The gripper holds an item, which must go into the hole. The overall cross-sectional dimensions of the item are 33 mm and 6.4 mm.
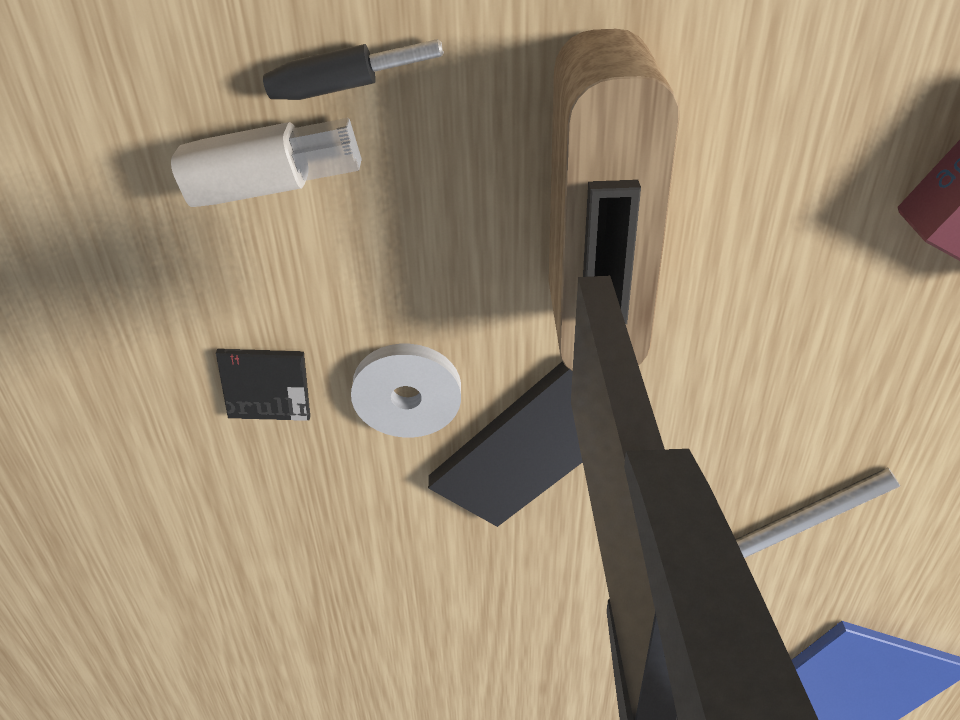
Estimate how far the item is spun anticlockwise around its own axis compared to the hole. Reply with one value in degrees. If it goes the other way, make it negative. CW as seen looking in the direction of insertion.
0

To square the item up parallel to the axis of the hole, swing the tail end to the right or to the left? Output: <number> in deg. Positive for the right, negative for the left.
-1

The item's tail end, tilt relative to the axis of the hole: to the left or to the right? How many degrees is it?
Right, 1°
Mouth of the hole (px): [610, 261]
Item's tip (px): [589, 342]
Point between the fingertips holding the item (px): [642, 532]
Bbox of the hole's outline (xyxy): [591, 196, 631, 320]
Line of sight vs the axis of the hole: 33°
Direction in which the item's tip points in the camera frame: [-0.04, -0.62, 0.78]
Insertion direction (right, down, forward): [-0.02, -0.62, 0.78]
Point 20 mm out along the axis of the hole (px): [623, 309]
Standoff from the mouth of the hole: 29.4 mm
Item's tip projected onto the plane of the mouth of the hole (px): [573, 268]
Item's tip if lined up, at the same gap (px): [630, 335]
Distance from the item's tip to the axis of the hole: 8.7 mm
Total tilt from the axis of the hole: 1°
